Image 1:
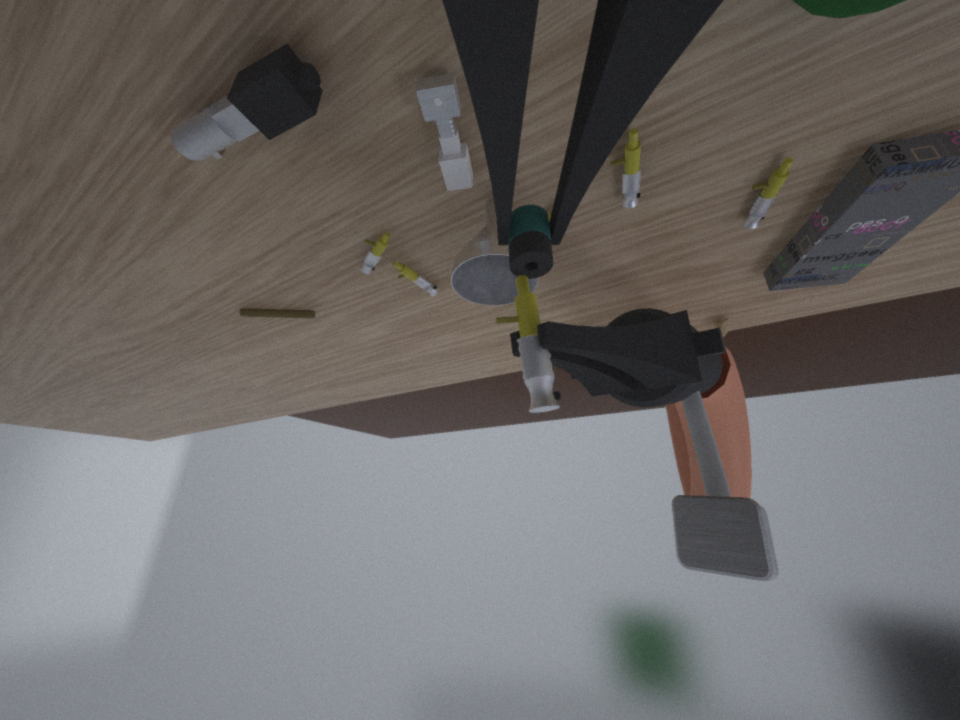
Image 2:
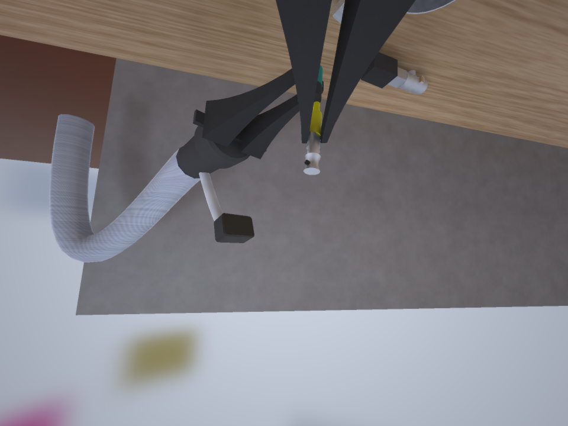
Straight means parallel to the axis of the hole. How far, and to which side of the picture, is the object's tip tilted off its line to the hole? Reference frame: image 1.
5.2° to the left
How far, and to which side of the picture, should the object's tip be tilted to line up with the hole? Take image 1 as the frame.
5.2° to the right
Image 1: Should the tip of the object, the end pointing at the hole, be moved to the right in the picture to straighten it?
Yes
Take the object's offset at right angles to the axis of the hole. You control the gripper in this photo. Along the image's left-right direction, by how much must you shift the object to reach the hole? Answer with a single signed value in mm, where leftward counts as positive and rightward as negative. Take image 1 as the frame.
-4.2 mm
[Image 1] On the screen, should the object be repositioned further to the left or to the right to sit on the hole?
It should be repositioned further to the right.
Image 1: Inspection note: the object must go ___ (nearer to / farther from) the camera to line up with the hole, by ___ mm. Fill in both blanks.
Nearer to, 3.4 mm
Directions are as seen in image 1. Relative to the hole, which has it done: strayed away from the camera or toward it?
away
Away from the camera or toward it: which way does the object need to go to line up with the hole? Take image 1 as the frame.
toward
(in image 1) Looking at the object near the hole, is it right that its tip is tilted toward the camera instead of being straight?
Yes
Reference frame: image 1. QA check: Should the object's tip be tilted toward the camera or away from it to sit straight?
The tip should be tilted 4.6° away from the camera.
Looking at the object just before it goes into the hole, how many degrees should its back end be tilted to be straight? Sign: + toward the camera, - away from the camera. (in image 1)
+4.6°
